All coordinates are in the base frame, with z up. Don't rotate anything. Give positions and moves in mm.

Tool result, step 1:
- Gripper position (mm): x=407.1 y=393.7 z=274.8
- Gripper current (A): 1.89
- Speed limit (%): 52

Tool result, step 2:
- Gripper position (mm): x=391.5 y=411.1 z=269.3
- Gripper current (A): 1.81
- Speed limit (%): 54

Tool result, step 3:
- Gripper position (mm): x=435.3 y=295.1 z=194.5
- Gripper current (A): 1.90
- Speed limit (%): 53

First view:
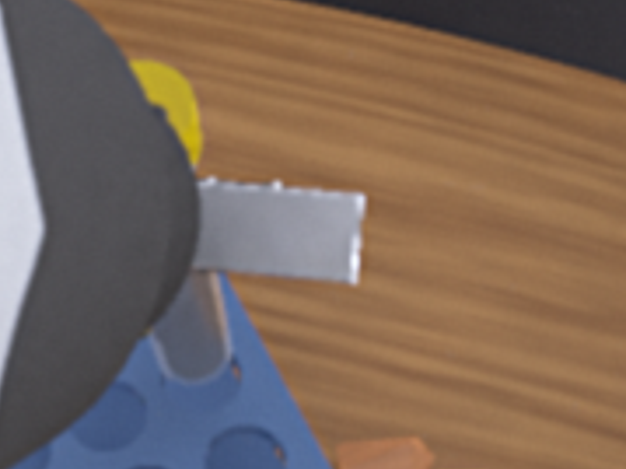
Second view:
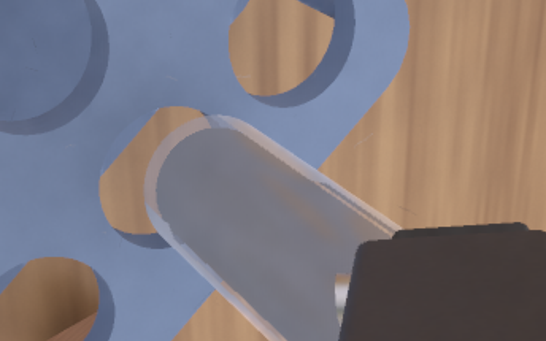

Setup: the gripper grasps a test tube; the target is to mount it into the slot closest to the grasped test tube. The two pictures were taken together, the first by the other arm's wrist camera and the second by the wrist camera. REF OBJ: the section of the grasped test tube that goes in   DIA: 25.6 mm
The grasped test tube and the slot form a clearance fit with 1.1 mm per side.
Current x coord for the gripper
435.3 mm

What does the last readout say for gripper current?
1.90 A

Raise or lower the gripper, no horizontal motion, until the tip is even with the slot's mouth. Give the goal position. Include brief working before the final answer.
Now at x=435.3 y=295.1 z=194.5
Move by x=0.0 y=0.0 z=-11.7
x: 435.3 + 0.0 = 435.3
y: 295.1 + 0.0 = 295.1
z: 194.5 - 11.7 = 182.8
=> x=435.3 y=295.1 z=182.8

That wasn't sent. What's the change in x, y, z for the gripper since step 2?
x=43.8 y=-116.0 z=-74.8

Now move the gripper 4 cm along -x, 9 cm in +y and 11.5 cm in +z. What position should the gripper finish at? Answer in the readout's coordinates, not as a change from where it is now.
x=395.3 y=385.1 z=309.5
